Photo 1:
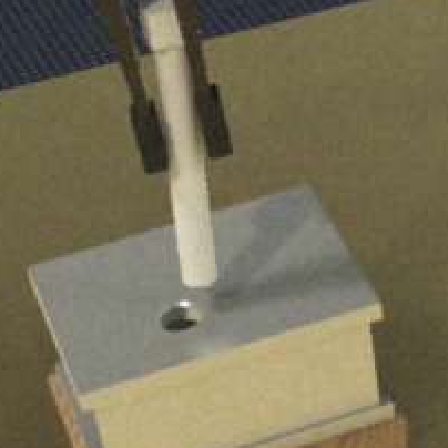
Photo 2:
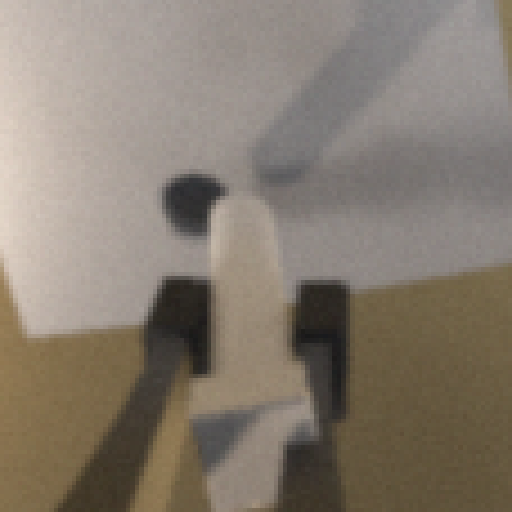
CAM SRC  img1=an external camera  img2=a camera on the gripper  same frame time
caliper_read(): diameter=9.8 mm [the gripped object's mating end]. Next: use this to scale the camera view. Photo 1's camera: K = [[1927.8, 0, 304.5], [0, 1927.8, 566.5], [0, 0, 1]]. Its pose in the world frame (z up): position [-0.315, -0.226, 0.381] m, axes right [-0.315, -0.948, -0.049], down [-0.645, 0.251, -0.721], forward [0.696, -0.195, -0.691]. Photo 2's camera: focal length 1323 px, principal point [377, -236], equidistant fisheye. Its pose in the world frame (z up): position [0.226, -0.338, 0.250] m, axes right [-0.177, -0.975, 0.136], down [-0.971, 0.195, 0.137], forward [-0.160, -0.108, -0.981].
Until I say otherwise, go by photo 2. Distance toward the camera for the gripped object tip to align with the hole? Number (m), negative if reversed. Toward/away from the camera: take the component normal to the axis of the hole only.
-0.0035

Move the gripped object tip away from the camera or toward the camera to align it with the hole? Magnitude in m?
Away, 0.0035 m

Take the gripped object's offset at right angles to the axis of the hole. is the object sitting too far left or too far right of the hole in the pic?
too far right

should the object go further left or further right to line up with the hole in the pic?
further left

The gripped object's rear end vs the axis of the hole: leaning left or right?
Right

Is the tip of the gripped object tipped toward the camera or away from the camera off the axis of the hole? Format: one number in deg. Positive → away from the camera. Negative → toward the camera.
10.7
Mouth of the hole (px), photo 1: [179, 316]
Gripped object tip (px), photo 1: [200, 282]
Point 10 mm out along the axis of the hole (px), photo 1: [173, 288]
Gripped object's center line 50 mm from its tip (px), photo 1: [179, 114]
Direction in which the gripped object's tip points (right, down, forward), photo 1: [0.08, 0.82, 0.56]
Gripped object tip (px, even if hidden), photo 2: [240, 219]
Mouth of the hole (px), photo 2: [196, 207]
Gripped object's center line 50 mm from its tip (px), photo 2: [250, 343]
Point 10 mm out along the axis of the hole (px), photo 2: [191, 236]
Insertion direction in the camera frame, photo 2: [-0.06, -0.15, 0.99]
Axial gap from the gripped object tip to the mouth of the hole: 0.0086 m
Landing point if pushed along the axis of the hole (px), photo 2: [242, 194]
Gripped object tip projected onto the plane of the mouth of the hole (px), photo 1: [205, 306]
